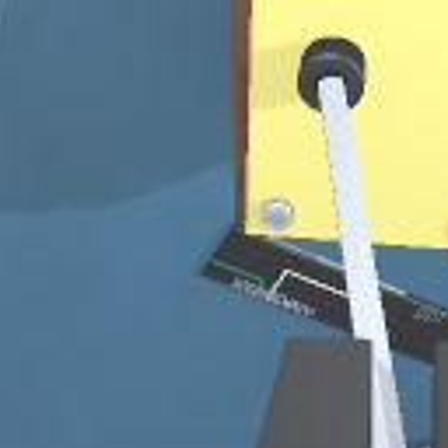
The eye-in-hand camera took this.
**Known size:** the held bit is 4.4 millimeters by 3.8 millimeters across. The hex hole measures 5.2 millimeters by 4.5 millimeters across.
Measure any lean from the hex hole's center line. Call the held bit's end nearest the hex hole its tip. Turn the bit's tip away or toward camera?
away
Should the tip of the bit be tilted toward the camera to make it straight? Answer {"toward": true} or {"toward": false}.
{"toward": false}
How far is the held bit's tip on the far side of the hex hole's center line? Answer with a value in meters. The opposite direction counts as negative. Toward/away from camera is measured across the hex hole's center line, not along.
-0.001
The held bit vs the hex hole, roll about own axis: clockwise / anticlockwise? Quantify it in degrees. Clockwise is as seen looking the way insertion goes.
Can't tell exactly from this view: probably between 20 deg clockwise and 13 deg anticlockwise. I'd look again from closer, or from another side.
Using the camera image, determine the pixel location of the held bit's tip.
[330, 83]
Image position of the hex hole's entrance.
[330, 85]
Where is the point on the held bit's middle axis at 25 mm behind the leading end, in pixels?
[353, 231]
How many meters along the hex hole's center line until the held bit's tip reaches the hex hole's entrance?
0.001 m
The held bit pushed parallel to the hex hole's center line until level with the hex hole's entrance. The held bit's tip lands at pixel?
[330, 81]
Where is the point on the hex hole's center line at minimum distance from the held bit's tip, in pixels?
[329, 88]
